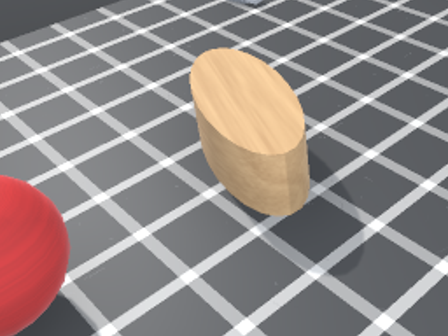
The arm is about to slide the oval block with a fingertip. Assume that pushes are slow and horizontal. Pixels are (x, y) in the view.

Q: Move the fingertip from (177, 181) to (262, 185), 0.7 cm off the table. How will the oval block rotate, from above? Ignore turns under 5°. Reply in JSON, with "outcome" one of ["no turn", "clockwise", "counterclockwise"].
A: {"outcome": "counterclockwise"}
